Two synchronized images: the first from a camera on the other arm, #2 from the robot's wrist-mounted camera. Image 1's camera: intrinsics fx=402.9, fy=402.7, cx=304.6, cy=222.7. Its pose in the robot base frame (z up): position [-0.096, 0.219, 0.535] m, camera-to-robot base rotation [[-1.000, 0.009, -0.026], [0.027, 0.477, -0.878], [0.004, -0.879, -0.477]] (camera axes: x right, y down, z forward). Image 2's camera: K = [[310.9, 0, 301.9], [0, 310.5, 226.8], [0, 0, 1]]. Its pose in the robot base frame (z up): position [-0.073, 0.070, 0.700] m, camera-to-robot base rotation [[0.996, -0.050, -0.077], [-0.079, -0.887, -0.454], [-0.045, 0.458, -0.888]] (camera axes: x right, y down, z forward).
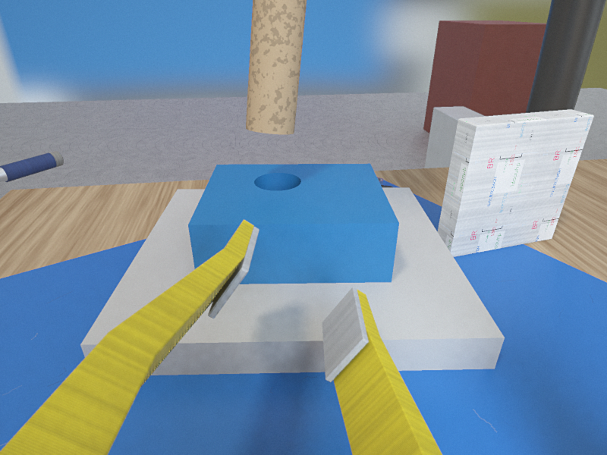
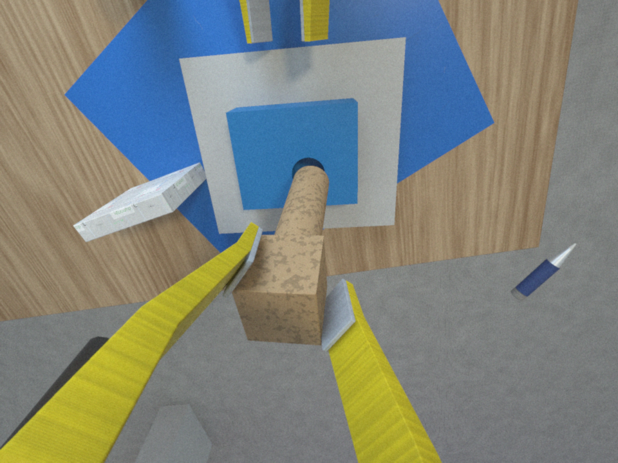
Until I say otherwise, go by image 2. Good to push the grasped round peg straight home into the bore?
No. Tilt the grasped round peg's rear end 5° right and 10° toward the camera, pivoting on its tip. Shift the grasped round peg 2.8 mm left and 4.0 mm away from the camera. Then push it straight in.
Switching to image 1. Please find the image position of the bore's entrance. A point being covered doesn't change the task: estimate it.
[277, 181]
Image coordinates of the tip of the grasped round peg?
[270, 130]
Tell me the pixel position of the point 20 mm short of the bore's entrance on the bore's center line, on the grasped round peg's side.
[276, 150]
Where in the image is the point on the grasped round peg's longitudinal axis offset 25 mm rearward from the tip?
[273, 84]
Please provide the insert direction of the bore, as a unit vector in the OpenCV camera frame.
[0.00, 0.88, 0.48]
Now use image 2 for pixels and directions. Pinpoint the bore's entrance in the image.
[308, 174]
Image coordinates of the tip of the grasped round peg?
[311, 182]
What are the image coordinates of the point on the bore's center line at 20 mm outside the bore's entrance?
[307, 181]
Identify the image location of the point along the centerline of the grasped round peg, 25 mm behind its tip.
[307, 199]
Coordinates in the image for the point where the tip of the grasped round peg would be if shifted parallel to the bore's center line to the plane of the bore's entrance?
[311, 169]
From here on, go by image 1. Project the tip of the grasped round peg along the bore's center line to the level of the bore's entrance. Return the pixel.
[272, 183]
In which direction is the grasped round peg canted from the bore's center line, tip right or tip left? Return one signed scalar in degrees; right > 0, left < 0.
-7
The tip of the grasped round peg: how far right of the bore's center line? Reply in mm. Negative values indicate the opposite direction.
-3.5
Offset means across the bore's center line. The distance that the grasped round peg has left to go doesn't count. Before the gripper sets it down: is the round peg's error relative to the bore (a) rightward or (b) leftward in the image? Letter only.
b
